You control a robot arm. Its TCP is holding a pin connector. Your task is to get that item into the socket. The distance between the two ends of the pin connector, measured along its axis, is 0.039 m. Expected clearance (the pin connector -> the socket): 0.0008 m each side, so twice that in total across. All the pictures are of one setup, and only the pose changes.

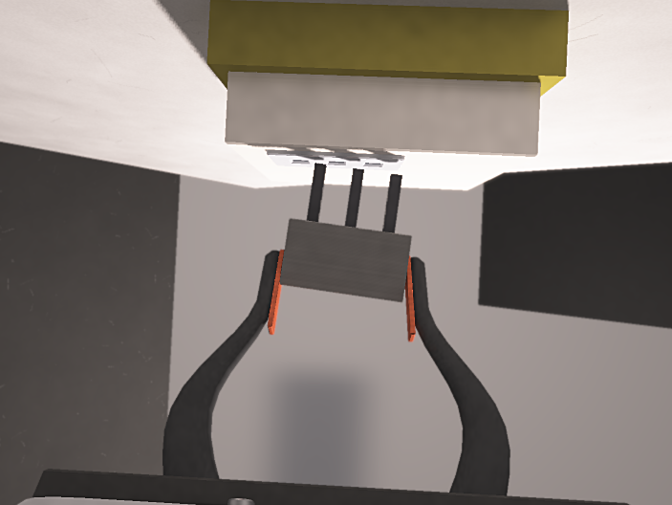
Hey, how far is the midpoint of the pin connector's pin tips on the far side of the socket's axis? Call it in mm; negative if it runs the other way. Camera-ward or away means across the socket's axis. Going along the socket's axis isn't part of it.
-5
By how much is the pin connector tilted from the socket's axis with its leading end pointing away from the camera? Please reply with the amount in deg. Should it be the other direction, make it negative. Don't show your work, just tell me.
2
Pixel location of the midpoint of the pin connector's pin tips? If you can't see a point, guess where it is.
[358, 169]
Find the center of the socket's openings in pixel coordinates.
[336, 163]
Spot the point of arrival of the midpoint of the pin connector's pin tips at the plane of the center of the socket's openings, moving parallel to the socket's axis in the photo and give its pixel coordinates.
[358, 161]

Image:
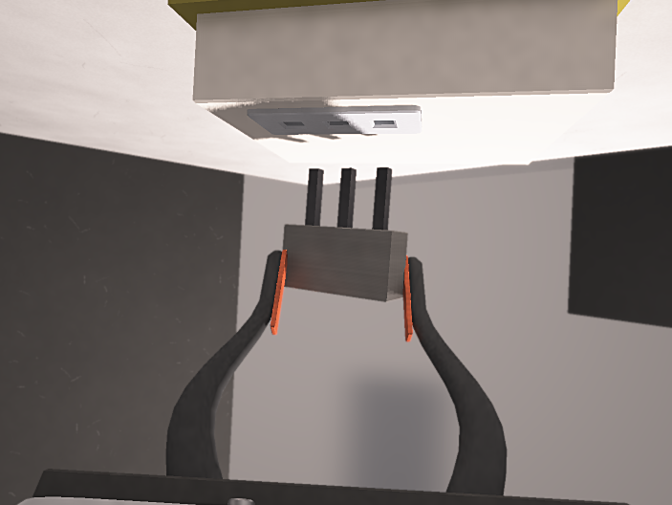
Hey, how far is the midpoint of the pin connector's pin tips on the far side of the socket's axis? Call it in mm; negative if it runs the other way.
23
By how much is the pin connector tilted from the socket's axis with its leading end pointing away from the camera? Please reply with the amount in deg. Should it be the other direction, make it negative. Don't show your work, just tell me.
-1
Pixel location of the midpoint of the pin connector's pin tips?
[349, 168]
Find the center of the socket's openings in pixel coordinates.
[337, 125]
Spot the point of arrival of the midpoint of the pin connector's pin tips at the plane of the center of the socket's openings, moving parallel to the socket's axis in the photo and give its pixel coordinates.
[350, 146]

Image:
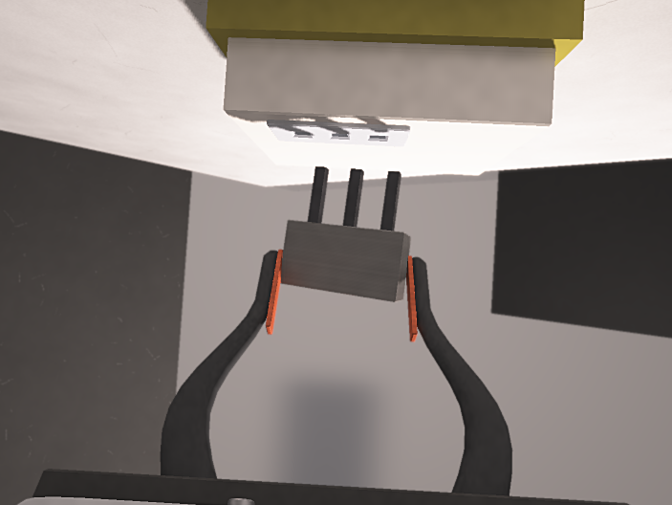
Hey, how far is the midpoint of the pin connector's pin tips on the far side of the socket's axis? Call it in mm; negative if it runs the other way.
1
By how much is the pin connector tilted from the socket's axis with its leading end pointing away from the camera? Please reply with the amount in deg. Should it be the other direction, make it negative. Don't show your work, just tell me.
1
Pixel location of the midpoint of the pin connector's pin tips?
[357, 170]
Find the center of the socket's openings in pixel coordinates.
[339, 136]
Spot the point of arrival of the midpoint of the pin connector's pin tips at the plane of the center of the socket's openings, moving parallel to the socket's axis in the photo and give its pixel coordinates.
[359, 138]

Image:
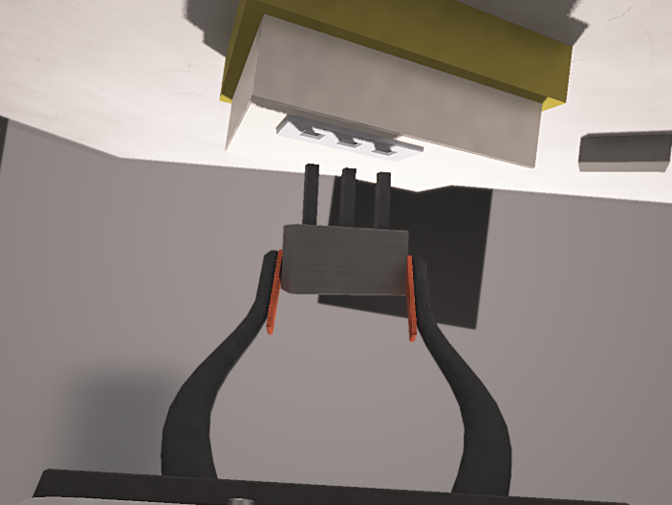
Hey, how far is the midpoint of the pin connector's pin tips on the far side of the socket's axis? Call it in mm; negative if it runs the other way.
3
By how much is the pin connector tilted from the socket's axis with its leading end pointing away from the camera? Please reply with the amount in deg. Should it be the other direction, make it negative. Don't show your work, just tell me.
-2
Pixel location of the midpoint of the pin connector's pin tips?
[349, 168]
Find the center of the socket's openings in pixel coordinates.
[349, 143]
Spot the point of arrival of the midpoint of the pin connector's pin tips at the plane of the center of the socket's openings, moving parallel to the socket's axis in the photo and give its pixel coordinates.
[352, 146]

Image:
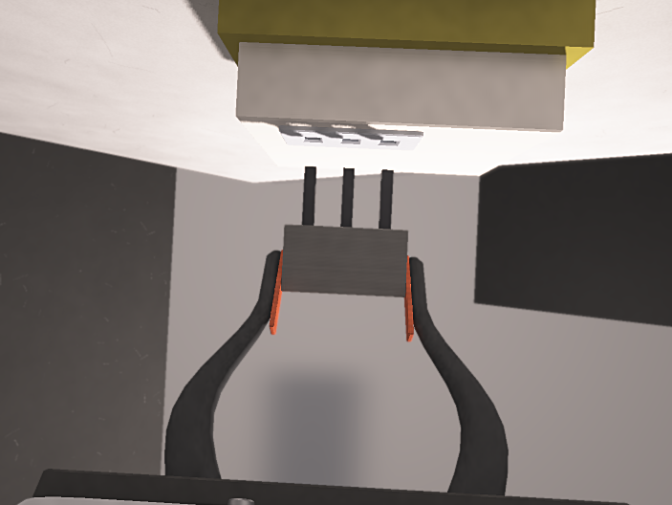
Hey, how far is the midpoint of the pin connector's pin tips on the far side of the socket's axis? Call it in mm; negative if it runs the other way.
0
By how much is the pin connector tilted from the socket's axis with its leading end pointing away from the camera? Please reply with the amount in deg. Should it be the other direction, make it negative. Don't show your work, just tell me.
0
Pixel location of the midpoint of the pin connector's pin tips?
[349, 168]
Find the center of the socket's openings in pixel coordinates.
[350, 141]
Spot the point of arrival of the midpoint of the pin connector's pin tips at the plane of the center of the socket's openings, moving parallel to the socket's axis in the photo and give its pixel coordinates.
[350, 141]

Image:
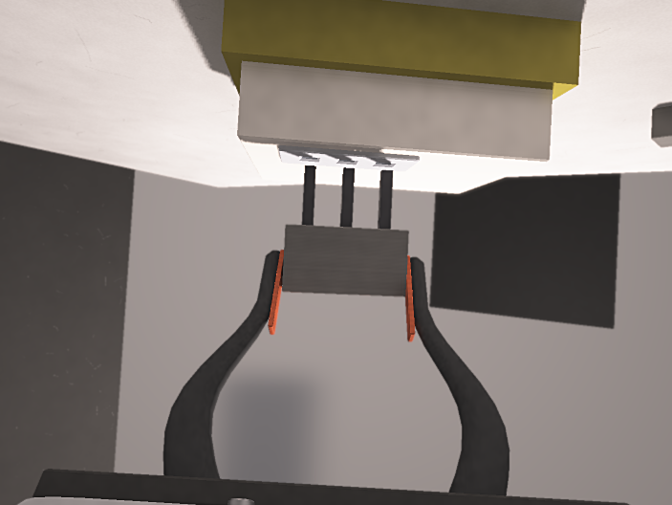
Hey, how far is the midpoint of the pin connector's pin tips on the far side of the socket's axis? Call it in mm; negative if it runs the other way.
-2
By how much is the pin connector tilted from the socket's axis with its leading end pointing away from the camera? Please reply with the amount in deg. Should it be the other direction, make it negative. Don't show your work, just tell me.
-1
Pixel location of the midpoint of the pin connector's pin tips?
[348, 168]
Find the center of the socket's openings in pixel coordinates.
[347, 162]
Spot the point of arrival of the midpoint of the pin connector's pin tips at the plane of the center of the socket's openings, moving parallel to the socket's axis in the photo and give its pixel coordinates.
[349, 160]

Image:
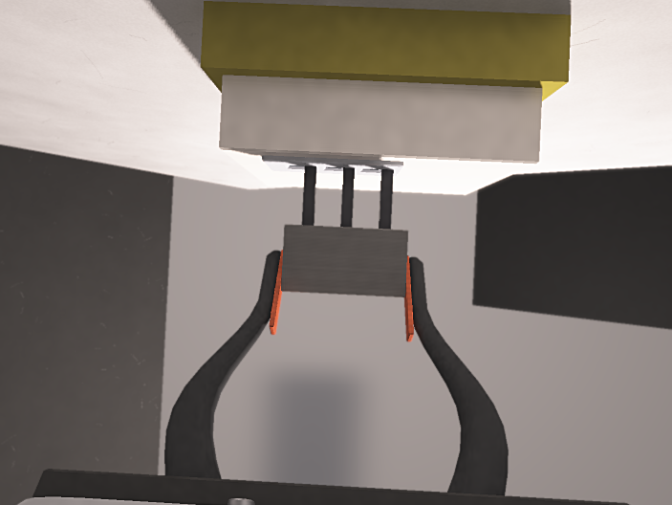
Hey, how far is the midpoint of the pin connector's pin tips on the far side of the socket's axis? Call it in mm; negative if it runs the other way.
-3
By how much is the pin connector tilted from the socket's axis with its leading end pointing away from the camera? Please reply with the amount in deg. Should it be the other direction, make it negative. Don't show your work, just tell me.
0
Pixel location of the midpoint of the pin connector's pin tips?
[349, 168]
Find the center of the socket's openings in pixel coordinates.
[333, 169]
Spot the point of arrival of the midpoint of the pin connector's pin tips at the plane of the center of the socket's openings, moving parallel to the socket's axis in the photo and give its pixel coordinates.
[349, 168]

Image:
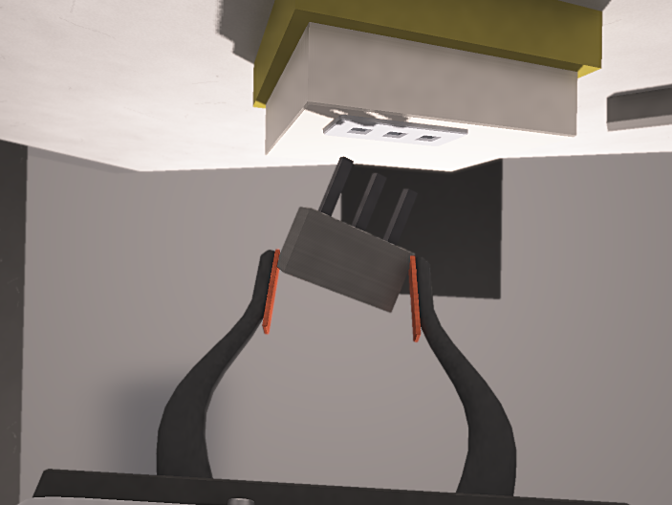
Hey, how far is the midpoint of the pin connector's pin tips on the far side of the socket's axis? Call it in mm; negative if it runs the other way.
-2
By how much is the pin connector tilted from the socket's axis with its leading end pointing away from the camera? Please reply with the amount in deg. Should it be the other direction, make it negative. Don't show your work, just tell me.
4
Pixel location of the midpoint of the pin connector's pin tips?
[379, 175]
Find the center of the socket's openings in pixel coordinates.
[394, 134]
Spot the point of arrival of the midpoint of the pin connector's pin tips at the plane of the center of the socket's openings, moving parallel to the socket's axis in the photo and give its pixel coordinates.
[380, 133]
